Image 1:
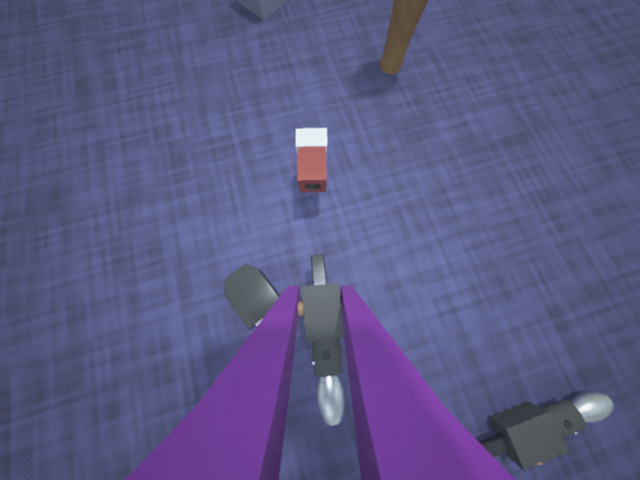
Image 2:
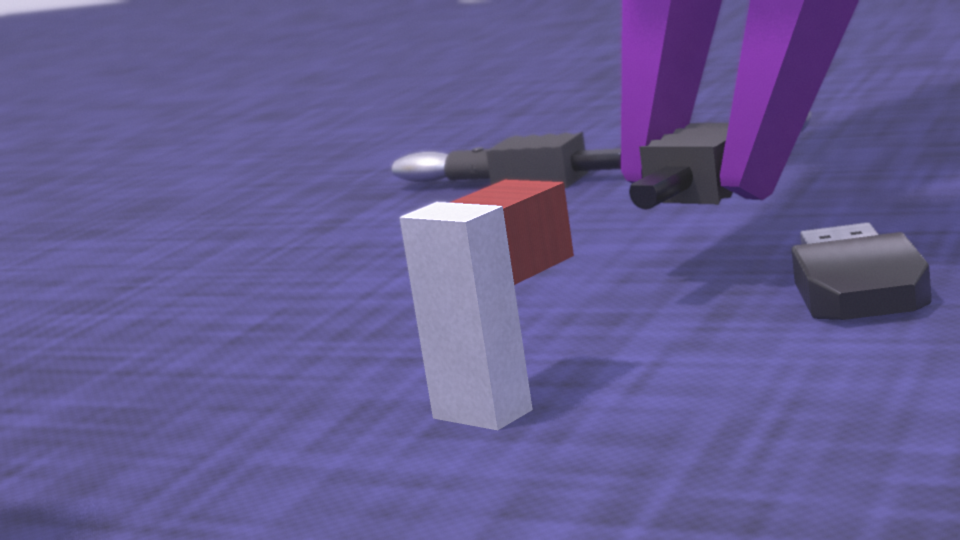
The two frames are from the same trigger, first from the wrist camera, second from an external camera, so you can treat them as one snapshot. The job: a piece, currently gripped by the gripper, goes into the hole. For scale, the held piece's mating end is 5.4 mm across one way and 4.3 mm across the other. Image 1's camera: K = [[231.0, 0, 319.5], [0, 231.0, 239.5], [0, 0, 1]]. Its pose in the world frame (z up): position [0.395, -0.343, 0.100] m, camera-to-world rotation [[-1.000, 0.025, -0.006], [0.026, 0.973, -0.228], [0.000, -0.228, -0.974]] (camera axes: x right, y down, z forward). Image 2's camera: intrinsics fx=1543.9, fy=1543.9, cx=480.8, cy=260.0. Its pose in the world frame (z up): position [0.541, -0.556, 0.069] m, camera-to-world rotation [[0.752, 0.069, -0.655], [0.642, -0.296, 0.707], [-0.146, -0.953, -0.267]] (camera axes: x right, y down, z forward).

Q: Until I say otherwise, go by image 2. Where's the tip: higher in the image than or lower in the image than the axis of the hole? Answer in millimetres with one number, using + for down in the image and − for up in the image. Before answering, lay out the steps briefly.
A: Tip at (642, 194), hole at (539, 217)
Gap along the axis ≈ 27.8 mm
Pushed straight in, it lands at (537, 243)
Its miss has a component of 22.9 px down in the image
Scale that way ≈ 6.7 px/mm
Offset = 22.9 / 6.7 = 3.4 mm
Answer: 3.4
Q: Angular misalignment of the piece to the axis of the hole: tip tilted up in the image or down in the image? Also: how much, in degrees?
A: 2 deg down
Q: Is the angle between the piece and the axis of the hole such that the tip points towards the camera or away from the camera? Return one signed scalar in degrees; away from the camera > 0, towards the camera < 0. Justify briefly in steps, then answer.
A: Tip at (642, 194)
20 mm back along its center line: (701, 163)
If it were straight, that would be at (708, 163)
The difference has a component of 6.3 px away from the camera
At about 4.76 px/mm, that's 6.3 / 4.76 = 1.3 mm
Its back end leans asin(1.3 / 20) = 4° that way, so its tip points towards the camera
Answer: -4
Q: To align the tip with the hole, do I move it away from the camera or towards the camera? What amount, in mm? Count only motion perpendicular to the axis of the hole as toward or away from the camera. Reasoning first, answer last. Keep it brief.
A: Image 2: tip at (642, 194), hole at (539, 217)
Image 1: tip at (317, 255), hole at (312, 186)
Let g be the gap along the axis, d the offset away from image 2's camera, and s the offset downward in image 2
s ≈ 3.4 mm
In image 2 it looks 16.9 mm out along the axis: 0.67 g - 0.74 d + 0.01 s = 16.9
In image 1 it looks 26.8 mm out along the axis: 0.9 g + 0.16 d + 0.41 s = 26.8
Solving: g = 27.8 mm, d = 2.4 mm
Answer: 2.4 mm towards
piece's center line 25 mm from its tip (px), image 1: (323, 320)
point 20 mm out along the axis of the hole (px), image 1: (313, 233)
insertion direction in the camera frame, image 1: [-0.03, -0.97, 0.23]
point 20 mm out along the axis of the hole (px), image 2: (617, 182)
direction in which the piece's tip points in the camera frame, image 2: [-0.59, 0.30, -0.75]
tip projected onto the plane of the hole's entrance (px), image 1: (315, 190)
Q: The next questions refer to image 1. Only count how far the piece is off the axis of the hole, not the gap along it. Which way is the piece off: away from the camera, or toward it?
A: away
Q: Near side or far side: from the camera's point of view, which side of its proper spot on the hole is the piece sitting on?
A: Far side
